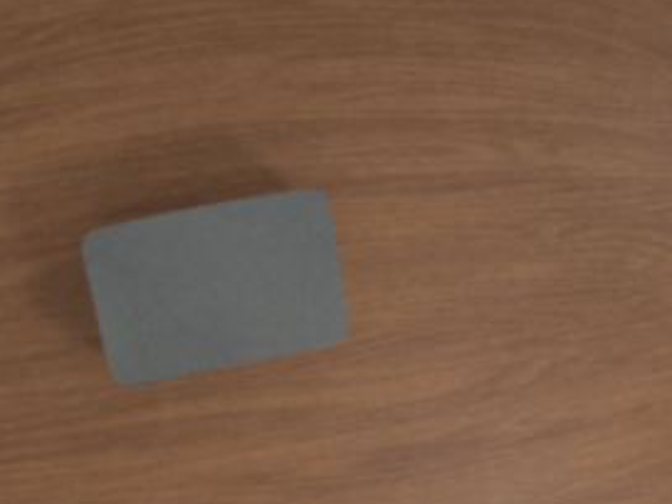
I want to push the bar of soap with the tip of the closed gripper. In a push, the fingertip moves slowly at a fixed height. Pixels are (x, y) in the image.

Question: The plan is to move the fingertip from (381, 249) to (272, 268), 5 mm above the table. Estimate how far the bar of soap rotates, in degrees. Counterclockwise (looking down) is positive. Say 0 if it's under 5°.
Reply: 0
